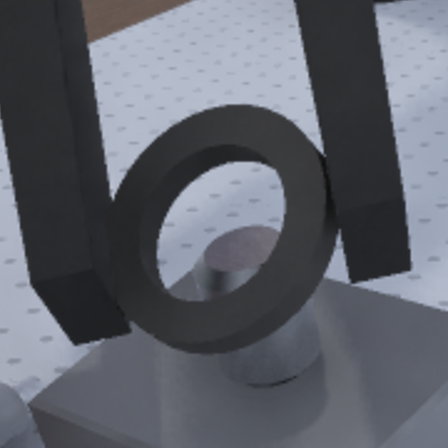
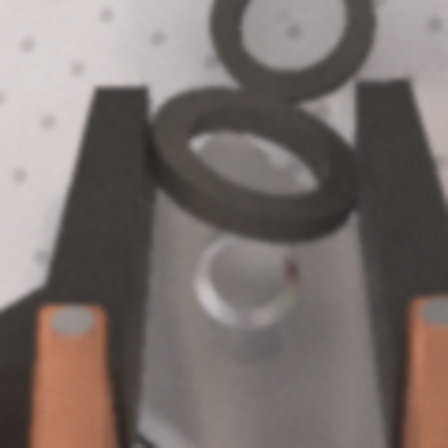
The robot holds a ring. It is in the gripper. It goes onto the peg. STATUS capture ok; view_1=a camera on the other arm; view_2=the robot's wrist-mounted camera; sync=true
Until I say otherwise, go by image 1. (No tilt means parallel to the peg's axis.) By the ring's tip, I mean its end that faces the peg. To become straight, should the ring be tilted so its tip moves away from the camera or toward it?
It should be tilted so its tip moves toward the camera.
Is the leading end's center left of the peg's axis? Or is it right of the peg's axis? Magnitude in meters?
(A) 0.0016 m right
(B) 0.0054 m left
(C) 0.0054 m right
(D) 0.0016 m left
D
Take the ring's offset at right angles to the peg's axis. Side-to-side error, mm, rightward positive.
-1.6 mm
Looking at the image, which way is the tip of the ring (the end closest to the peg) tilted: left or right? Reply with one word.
right
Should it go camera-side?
No.
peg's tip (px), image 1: (243, 248)
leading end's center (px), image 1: (227, 237)
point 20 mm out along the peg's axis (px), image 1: (206, 104)
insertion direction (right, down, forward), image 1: [0.23, 0.70, 0.68]
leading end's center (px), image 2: (250, 175)
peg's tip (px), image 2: (247, 274)
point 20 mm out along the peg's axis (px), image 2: (245, 217)
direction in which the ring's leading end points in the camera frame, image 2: [-0.28, 0.83, 0.47]
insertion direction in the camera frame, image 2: [0.00, 0.49, 0.87]
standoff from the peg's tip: 0.0083 m
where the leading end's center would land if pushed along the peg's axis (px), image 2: (250, 200)
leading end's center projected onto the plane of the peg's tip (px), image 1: (242, 295)
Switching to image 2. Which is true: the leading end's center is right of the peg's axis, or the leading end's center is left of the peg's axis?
right
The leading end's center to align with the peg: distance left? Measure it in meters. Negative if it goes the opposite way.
+0.0008
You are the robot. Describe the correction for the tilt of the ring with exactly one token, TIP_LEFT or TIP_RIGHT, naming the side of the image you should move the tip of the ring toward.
TIP_RIGHT
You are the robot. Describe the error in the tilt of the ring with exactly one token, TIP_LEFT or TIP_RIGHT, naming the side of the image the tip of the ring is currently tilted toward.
TIP_LEFT
